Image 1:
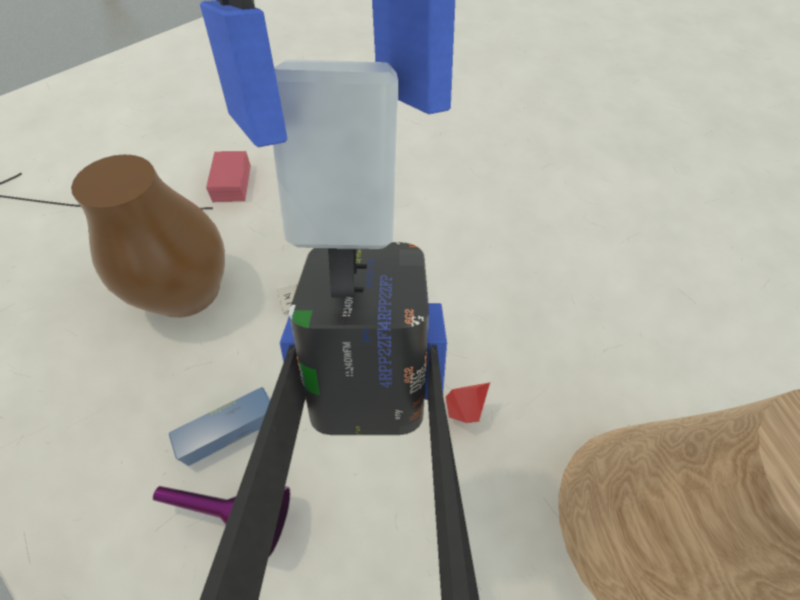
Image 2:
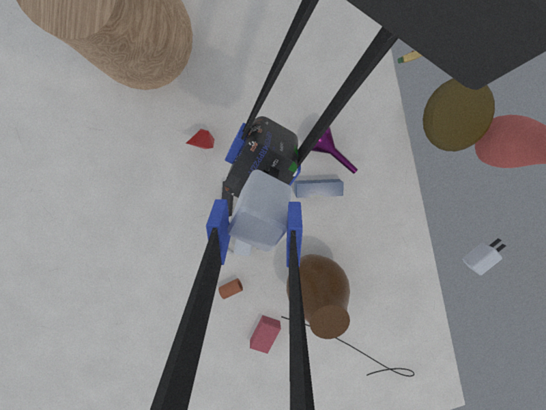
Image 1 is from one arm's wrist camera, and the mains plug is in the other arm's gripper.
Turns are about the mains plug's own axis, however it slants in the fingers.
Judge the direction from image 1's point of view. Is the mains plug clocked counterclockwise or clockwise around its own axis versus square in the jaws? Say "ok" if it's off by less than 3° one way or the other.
clockwise

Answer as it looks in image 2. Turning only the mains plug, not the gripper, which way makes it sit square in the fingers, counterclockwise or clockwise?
counterclockwise
